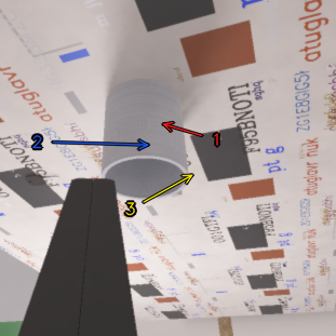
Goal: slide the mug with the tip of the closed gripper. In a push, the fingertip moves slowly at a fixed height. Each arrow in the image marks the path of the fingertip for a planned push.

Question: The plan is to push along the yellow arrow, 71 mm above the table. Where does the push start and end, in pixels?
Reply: From [143, 202] to [191, 175]

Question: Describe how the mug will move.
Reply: It slides, and turns counterclockwise by about 35° (seen from above).
